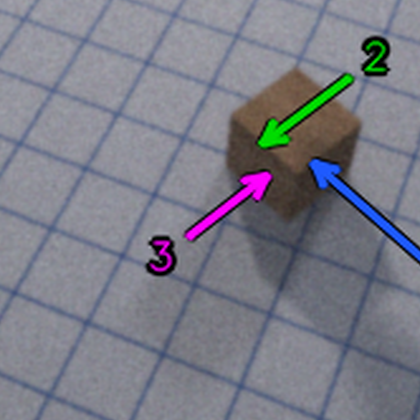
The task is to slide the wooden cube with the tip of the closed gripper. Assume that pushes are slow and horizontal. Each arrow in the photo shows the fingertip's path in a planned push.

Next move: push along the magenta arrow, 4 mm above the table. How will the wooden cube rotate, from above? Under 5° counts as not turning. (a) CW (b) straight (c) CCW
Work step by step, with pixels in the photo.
The push goes from (189, 235) to (266, 176).
In the photo, it goes mostly right.
The center of mass is at (291, 144). Projected to the push's height, it's at (289, 159).
The push's line passes through the center of mass.
Pushing right, through the center of mass, slides it with almost no turn.
Answer: b
